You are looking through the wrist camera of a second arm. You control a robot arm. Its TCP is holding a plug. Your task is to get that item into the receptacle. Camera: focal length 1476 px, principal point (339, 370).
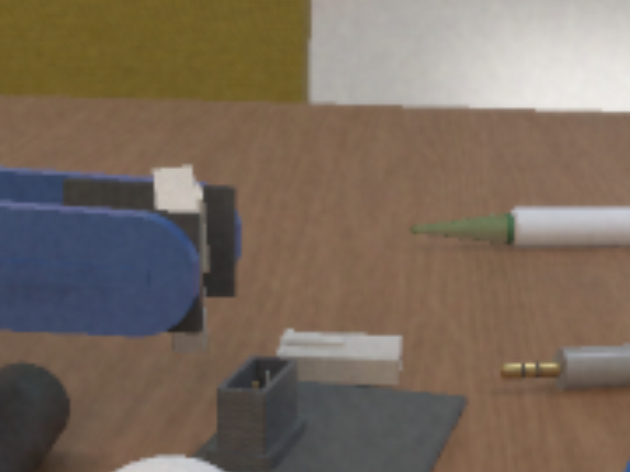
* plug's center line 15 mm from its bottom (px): (181, 256)
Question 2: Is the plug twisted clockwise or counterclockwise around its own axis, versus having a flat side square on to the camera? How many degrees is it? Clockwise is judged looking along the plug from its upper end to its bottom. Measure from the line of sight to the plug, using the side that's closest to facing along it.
1° counterclockwise
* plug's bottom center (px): (187, 326)
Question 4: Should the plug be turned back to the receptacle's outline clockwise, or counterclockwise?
clockwise
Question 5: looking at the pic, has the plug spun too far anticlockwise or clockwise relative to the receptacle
anticlockwise
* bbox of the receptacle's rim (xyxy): [223, 357, 290, 390]
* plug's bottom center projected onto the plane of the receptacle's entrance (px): (188, 380)
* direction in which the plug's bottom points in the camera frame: [0.02, 0.84, 0.54]
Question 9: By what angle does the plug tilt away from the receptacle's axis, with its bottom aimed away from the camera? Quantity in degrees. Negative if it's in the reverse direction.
15
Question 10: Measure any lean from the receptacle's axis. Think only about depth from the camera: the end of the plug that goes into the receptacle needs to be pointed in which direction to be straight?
Toward the camera
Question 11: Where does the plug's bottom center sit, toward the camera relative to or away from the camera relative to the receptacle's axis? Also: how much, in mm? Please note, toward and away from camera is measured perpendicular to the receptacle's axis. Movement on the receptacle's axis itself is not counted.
Unclear from this view: somewhere between 7.0 mm toward and 3.0 mm away. I'd look again from closer, or from another side.
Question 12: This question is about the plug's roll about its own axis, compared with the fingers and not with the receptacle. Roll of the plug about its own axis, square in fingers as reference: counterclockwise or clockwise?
counterclockwise
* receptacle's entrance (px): (258, 373)
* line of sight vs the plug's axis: 60°
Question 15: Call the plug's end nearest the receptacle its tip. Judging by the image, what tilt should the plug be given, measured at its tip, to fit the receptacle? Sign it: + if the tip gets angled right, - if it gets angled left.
-4°
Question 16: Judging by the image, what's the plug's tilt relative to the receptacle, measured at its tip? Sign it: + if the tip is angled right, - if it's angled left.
4°
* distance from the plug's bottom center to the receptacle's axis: 14.2 mm
